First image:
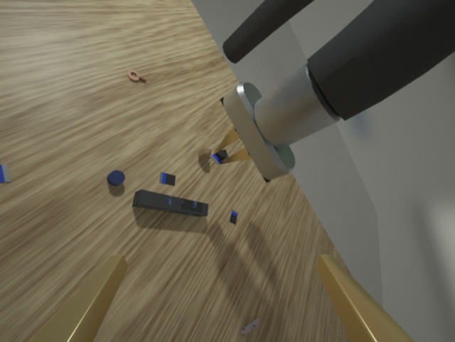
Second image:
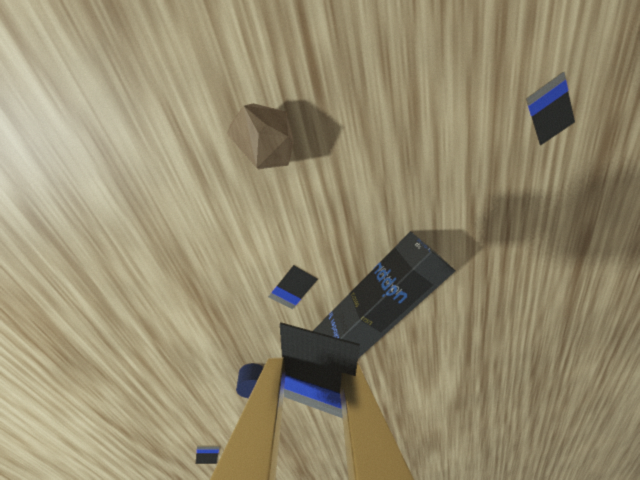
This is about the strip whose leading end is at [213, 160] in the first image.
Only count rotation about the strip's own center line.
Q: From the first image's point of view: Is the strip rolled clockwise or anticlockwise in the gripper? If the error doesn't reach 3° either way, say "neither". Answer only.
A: Anticlockwise
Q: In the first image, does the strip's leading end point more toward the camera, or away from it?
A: Toward
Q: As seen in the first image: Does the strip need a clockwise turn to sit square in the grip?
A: Yes
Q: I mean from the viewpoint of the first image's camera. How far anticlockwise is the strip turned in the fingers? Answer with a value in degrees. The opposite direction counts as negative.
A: 19
